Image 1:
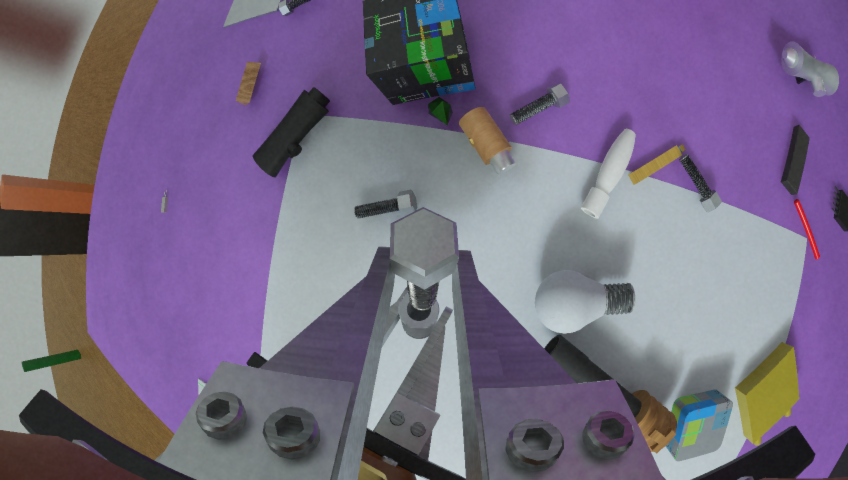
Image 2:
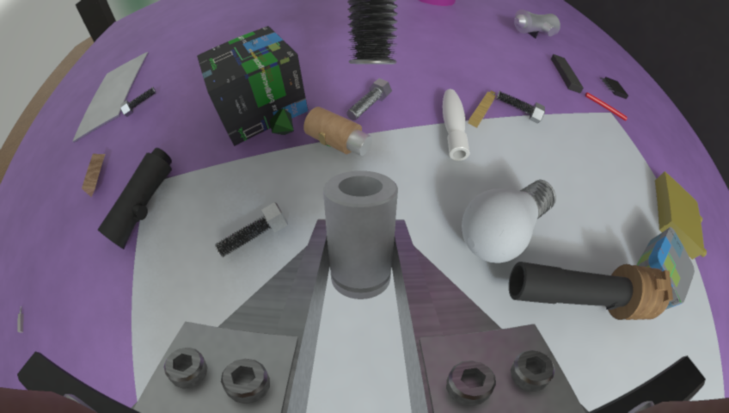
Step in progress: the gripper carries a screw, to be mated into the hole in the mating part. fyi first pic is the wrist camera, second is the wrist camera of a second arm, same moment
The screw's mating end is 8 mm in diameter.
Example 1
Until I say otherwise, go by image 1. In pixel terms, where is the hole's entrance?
(418, 309)

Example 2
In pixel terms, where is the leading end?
(422, 297)

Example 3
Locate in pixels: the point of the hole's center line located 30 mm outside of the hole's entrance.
(418, 283)

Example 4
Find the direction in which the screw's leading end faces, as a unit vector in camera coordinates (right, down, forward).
[-0.01, 0.46, 0.89]

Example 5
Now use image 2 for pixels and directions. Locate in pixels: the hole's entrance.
(360, 185)

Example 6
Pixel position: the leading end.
(372, 63)

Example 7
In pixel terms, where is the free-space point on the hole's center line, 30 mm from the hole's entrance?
(360, 20)

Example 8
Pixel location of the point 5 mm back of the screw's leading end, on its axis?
(372, 33)

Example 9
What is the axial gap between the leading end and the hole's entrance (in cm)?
2.28

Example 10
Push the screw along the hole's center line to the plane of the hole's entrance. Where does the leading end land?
(370, 188)

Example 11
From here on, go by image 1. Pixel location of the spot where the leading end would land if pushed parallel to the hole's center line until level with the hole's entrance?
(422, 314)

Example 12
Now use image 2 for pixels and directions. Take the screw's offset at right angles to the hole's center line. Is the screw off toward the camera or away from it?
toward

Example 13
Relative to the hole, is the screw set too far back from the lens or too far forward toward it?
Too far forward toward the lens, 1.1 mm.

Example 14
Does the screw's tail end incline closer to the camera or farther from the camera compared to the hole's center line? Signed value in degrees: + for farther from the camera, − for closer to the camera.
2

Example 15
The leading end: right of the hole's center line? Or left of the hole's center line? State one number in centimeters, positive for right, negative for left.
0.20

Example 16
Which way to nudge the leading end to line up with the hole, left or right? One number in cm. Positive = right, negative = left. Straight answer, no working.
-0.20

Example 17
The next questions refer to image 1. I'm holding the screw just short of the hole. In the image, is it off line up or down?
down
